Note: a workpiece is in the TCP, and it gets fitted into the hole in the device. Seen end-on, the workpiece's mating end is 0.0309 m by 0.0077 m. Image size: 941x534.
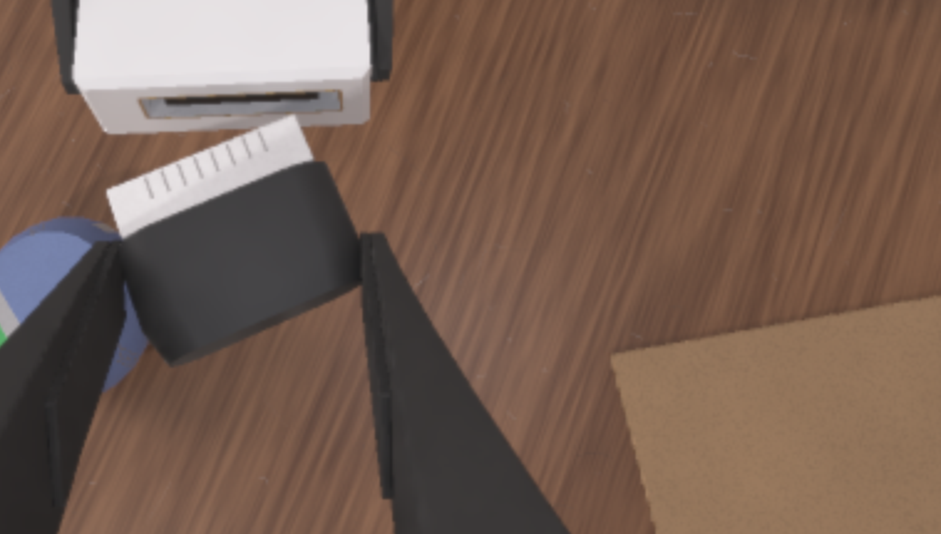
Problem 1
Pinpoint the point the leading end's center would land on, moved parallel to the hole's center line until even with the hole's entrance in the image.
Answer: (204, 105)

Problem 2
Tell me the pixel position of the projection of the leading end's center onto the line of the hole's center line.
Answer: (241, 156)

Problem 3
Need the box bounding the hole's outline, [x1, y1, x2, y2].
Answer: [140, 90, 340, 117]

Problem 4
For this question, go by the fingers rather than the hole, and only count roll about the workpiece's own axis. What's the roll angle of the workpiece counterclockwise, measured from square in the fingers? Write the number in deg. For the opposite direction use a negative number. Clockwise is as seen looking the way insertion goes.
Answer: -1

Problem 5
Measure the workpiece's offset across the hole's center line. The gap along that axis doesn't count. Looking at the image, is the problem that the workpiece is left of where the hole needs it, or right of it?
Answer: It's left of it.

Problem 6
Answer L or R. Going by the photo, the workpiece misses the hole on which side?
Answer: L

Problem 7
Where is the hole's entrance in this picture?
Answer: (241, 104)

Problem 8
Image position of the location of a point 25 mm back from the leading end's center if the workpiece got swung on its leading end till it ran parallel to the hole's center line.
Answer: (199, 323)

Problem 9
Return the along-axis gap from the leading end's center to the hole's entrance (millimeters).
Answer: 8.7 mm

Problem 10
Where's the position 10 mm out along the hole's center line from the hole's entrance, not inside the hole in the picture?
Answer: (241, 164)

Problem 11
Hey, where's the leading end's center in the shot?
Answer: (203, 157)

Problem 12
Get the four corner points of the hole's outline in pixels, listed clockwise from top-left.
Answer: (140, 99), (338, 90), (340, 110), (149, 117)

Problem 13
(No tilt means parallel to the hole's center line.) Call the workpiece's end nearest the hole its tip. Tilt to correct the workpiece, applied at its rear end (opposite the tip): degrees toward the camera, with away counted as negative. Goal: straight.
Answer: 2°

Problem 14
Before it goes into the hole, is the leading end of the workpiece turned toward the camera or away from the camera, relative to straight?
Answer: toward
